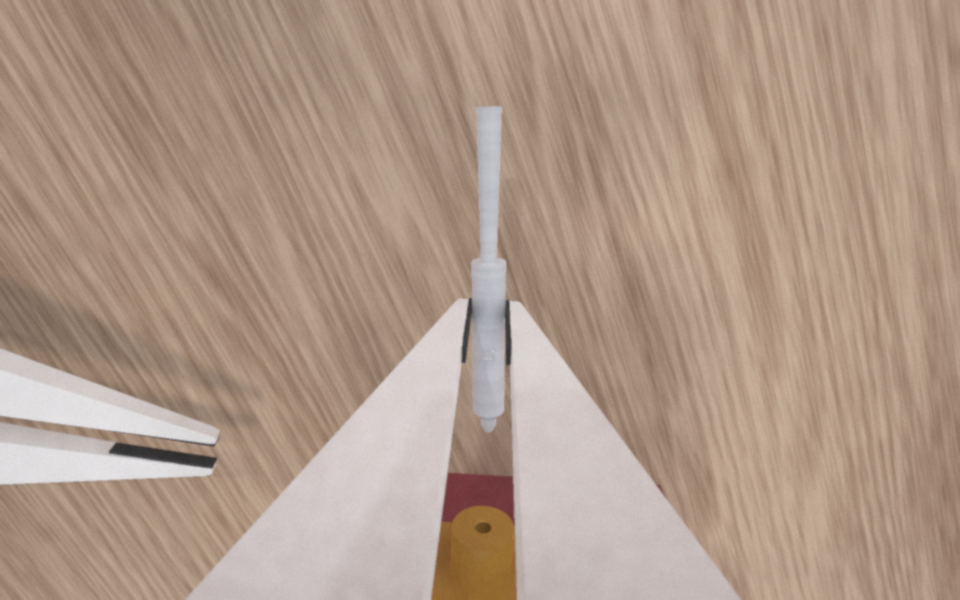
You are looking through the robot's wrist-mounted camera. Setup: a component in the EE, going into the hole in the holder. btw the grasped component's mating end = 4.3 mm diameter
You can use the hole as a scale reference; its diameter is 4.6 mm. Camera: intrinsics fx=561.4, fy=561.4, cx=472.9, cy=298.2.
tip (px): (488, 429)
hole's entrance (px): (483, 527)
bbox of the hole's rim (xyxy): [475, 521, 491, 533]
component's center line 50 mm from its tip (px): (488, 263)
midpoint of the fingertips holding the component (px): (488, 306)
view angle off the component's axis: 58°
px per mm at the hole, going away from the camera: 2.5
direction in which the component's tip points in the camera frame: [0.01, 0.95, 0.33]
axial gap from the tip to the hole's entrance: 24.6 mm
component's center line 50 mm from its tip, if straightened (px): (497, 264)
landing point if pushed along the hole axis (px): (484, 499)
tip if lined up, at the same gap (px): (487, 453)
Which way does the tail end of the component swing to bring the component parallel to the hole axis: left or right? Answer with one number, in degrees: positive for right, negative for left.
3
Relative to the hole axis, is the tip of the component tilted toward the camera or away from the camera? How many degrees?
0°
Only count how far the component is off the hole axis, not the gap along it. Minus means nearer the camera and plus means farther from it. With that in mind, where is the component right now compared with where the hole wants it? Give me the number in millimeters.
+11.8 mm
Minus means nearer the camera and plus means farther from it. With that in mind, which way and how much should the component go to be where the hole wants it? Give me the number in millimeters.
-11.8 mm
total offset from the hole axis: 11.8 mm
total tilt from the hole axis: 3°
